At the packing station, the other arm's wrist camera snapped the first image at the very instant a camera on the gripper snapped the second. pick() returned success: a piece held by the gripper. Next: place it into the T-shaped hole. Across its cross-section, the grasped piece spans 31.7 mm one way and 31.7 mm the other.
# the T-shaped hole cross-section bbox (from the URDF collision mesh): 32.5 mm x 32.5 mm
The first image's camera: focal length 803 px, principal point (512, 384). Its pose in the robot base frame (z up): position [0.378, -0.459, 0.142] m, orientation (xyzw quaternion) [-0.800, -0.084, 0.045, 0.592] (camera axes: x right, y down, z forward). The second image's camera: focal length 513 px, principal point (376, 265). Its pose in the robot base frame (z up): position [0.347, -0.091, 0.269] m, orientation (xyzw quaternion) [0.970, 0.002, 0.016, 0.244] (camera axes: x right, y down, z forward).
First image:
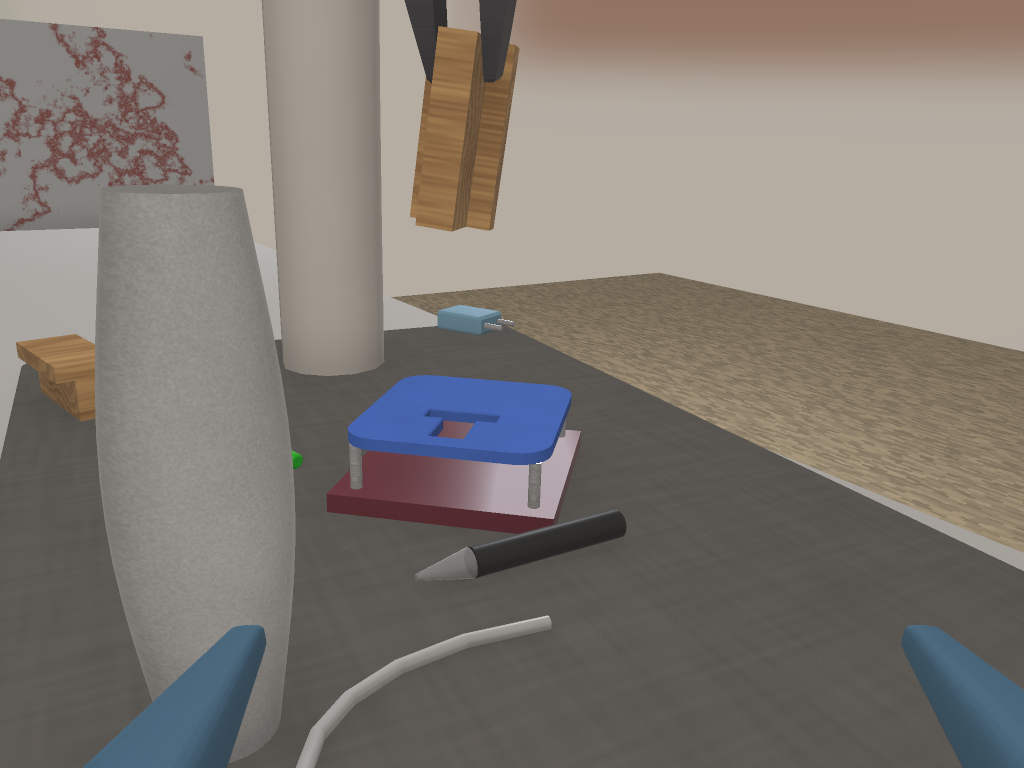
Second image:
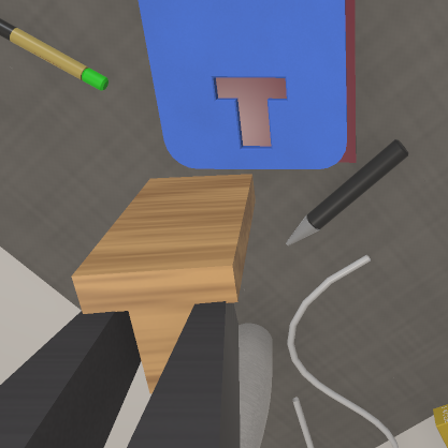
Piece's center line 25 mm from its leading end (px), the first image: (453, 157)
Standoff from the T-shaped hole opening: 86.1 mm
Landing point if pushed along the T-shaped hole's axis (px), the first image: (444, 437)
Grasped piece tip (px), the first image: (444, 225)
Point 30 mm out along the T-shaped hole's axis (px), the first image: (456, 356)
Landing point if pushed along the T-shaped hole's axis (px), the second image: (255, 151)
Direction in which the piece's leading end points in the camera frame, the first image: [-0.15, 0.95, 0.29]
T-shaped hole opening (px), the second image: (252, 114)
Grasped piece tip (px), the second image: (209, 222)
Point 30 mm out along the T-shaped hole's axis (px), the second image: (239, 129)
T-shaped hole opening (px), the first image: (455, 423)
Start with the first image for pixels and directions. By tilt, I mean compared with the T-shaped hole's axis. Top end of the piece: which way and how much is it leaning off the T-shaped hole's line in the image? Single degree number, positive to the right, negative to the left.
7°
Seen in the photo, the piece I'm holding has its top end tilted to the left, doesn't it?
No
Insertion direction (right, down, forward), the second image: [-0.03, -0.47, 0.88]
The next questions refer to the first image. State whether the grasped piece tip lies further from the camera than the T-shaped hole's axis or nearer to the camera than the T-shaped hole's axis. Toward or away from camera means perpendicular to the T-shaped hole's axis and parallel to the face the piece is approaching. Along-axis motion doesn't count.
Nearer
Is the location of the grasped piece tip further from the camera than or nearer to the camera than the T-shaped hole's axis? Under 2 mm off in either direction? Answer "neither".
Nearer
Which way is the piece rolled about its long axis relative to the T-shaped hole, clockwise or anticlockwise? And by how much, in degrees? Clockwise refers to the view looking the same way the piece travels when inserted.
1° anticlockwise
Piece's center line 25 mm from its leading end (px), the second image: (197, 253)
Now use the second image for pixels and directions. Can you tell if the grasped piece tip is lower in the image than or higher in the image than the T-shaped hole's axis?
Lower
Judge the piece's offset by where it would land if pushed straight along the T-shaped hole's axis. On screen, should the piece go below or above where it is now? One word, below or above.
above
